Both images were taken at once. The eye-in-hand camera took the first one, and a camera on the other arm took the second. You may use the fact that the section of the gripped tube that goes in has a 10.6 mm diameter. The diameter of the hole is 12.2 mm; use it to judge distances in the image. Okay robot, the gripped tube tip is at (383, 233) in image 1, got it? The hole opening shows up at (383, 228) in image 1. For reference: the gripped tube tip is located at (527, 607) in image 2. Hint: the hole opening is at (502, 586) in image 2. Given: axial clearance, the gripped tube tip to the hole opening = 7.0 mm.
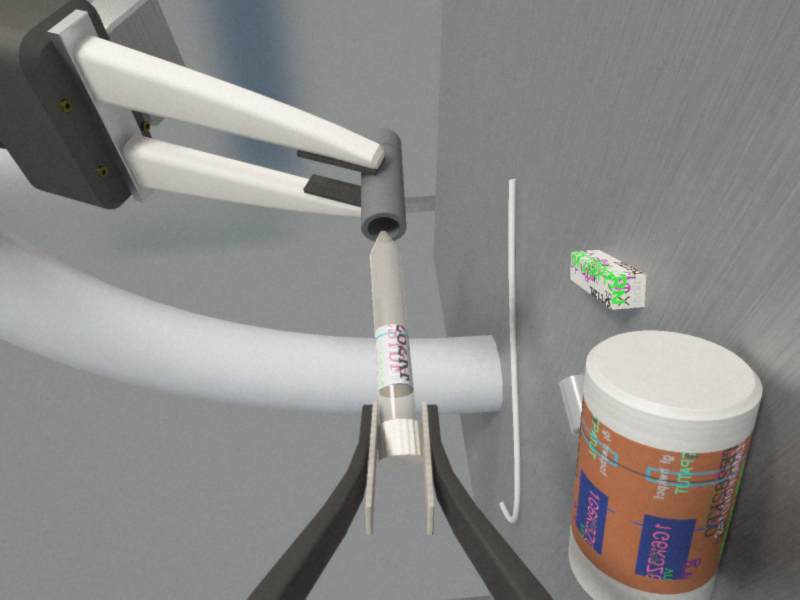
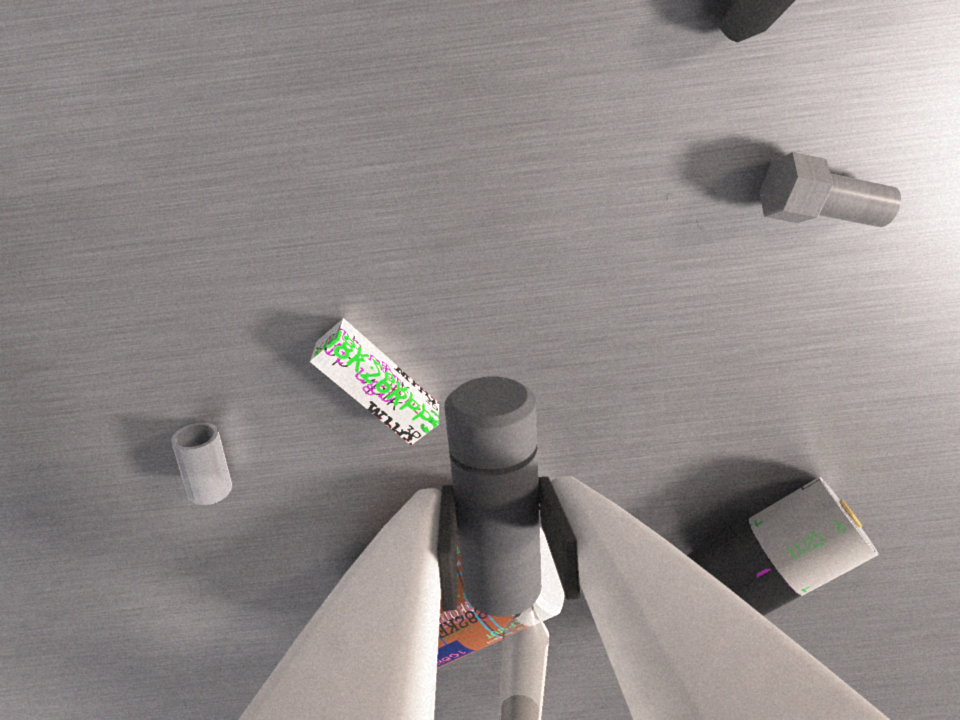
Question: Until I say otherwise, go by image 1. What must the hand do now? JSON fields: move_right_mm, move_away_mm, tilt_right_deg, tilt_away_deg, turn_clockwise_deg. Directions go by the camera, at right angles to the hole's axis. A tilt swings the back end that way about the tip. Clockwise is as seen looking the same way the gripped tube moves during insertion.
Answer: {"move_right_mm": 0.1, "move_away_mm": 5.2, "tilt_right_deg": -2, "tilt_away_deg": -4, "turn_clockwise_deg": 0}
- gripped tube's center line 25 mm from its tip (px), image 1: (388, 292)
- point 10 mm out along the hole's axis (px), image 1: (384, 249)
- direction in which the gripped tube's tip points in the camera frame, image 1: [-0.08, -0.85, 0.51]
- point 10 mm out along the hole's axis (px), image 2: (505, 618)
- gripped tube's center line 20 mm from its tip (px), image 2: (523, 664)
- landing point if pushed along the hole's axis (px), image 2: (526, 584)
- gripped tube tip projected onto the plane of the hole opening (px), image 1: (383, 218)
